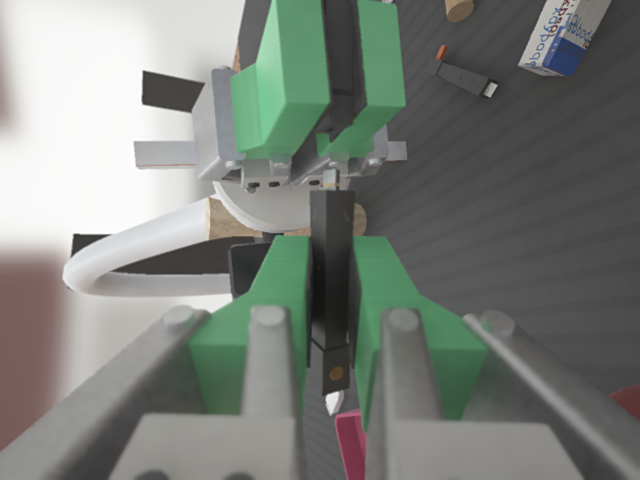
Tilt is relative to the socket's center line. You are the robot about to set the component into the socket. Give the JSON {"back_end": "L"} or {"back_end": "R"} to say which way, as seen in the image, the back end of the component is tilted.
{"back_end": "L"}

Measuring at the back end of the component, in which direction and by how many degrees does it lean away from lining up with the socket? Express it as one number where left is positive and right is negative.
+3°
